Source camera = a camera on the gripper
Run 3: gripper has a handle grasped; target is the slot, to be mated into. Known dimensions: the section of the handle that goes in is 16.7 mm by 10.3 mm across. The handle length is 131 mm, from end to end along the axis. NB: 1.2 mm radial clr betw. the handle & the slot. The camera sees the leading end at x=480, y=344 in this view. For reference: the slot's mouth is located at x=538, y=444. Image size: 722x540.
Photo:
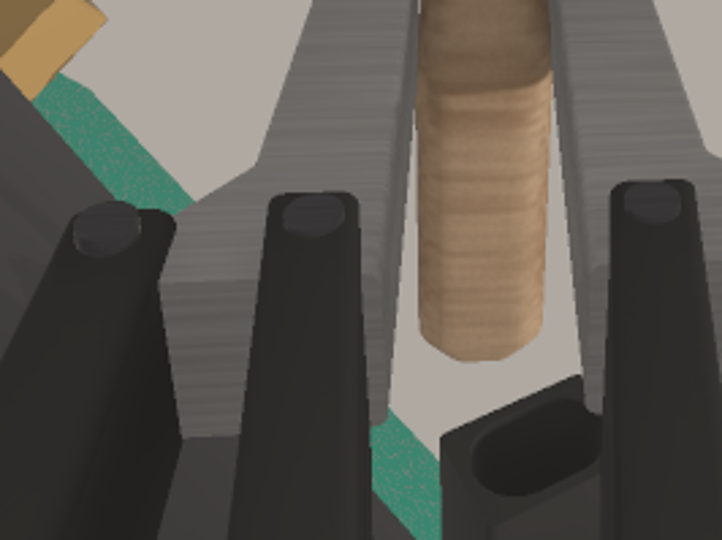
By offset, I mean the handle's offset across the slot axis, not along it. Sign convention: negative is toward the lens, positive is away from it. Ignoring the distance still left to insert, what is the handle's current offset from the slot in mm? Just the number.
9
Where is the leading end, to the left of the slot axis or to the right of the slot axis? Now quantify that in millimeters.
8 mm left
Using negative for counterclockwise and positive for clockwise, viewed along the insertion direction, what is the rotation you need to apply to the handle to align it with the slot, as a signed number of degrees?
-26°
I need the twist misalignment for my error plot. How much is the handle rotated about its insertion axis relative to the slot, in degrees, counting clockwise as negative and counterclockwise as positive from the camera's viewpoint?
-26°
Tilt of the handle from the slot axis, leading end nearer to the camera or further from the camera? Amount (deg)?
0 degrees
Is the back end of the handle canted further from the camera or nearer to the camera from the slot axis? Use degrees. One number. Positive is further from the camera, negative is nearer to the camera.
0
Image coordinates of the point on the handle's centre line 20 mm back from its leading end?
x=482, y=226
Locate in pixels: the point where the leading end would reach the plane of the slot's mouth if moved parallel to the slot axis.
x=480, y=395
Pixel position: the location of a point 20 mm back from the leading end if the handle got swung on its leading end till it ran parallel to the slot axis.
x=481, y=227
